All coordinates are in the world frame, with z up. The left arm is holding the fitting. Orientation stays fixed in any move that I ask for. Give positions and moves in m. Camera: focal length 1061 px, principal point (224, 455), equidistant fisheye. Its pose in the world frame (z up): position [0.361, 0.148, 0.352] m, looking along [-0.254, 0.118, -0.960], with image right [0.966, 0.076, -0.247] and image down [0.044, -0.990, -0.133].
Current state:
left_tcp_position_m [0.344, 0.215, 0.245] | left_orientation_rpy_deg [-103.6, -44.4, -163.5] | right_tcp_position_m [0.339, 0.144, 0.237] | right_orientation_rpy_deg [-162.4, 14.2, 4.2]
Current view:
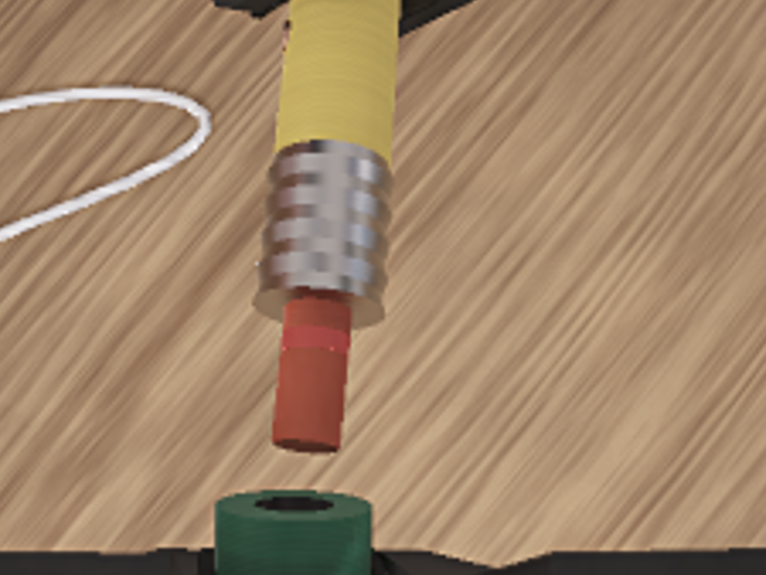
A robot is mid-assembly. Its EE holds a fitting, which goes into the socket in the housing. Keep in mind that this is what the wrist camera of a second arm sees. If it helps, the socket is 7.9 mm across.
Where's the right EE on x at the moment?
0.339 m

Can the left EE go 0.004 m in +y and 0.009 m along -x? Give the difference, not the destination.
[-0.009, 0.004, 0.000]
